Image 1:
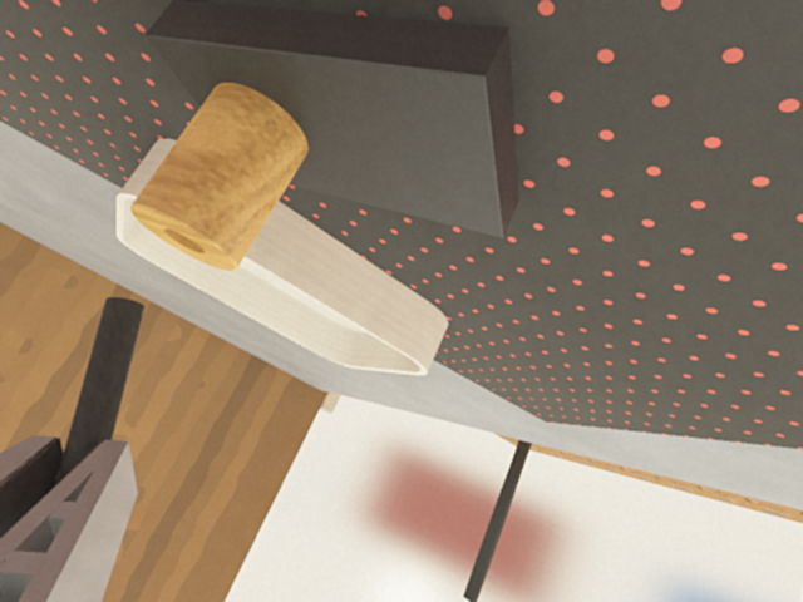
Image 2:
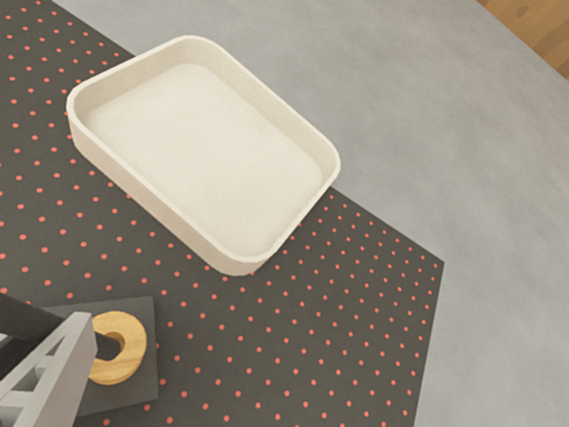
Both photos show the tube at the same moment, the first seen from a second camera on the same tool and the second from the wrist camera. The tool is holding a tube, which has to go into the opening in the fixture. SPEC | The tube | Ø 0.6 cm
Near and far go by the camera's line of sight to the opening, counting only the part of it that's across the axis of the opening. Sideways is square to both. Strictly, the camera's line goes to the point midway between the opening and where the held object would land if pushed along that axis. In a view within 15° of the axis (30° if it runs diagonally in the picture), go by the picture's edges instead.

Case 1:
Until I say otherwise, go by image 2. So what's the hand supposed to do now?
Tilt the tube's back end 21° right, pivoting on its tip. Shift the tube 3.2 mm up in the image. Then slide it straight in.
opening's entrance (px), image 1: [184, 241]
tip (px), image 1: [125, 303]
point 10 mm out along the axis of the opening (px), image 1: [154, 286]
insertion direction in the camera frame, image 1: [0.41, -0.86, 0.30]
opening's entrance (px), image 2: [111, 344]
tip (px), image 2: [110, 350]
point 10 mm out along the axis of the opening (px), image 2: [110, 340]
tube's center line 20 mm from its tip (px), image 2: [74, 338]
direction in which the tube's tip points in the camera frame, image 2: [-0.02, 0.48, 0.88]
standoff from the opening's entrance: 15.0 mm
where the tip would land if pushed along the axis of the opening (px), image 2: [111, 355]
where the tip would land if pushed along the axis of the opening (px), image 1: [173, 231]
